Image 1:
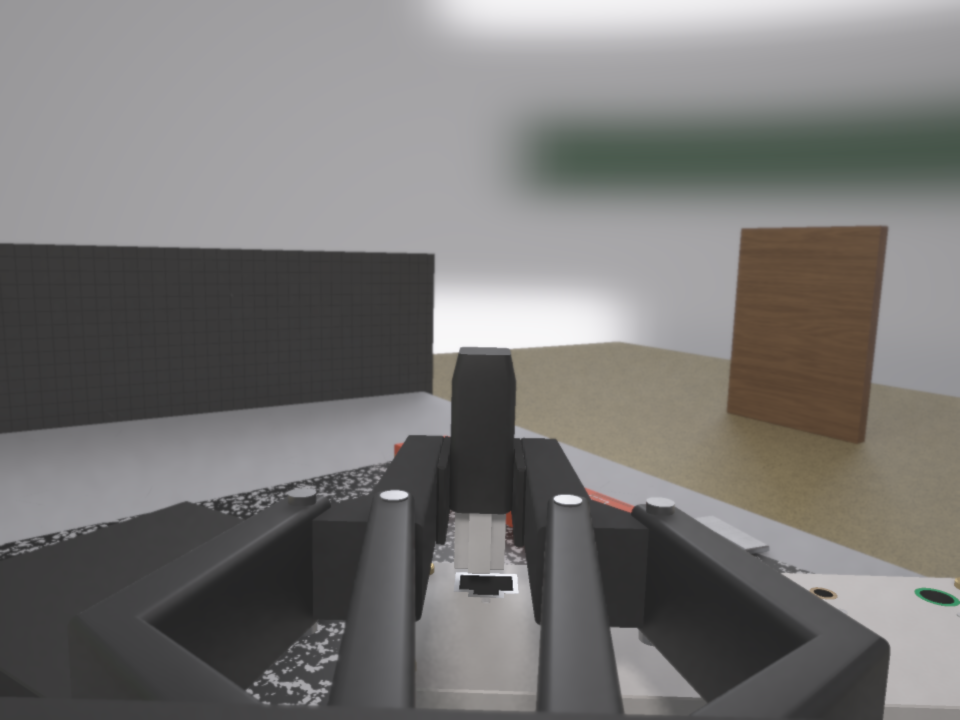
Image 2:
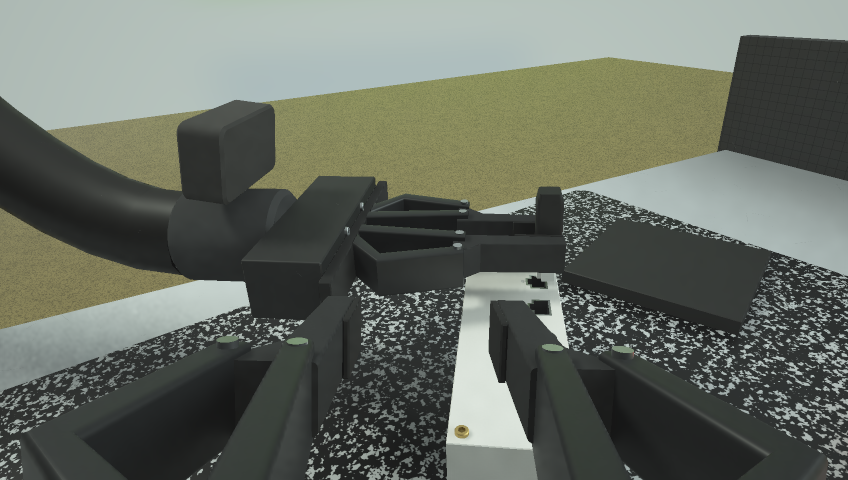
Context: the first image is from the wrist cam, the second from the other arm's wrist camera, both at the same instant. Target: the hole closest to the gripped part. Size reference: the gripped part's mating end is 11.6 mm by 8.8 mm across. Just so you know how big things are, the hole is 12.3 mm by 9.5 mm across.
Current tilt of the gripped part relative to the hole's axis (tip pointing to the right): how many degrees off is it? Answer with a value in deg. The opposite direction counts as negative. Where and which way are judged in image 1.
0
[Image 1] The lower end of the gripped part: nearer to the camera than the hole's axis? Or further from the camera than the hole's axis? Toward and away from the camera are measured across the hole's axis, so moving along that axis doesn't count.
Further
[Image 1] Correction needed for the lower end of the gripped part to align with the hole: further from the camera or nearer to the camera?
Nearer
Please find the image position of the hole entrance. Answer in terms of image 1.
(486, 582)
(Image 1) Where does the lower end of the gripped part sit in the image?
(479, 563)
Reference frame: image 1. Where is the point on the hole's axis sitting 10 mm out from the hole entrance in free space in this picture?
(487, 541)
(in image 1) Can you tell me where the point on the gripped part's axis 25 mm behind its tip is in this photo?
(481, 461)
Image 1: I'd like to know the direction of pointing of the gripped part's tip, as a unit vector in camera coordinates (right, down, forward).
[-0.03, 0.98, 0.17]
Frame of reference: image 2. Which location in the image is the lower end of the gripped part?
(546, 276)
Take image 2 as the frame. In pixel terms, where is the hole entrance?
(538, 281)
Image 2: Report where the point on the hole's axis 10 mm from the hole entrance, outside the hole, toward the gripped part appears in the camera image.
(539, 266)
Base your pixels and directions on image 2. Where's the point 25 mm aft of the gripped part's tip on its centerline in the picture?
(548, 235)
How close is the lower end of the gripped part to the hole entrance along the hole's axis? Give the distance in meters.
0.0026 m
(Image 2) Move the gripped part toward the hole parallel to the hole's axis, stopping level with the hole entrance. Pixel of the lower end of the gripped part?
(546, 280)
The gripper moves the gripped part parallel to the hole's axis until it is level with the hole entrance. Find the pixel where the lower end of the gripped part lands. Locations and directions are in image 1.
(478, 573)
